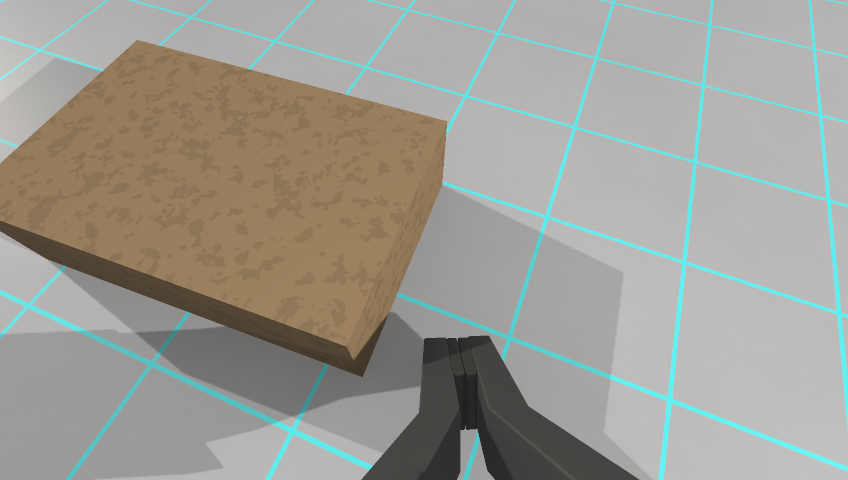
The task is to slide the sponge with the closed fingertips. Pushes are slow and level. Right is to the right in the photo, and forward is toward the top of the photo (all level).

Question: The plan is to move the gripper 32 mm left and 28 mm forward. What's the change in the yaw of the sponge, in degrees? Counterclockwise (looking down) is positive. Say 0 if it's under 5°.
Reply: 0

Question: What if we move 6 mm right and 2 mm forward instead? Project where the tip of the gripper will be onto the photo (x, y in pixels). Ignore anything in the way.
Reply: [483, 356]

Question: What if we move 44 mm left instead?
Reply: [264, 362]
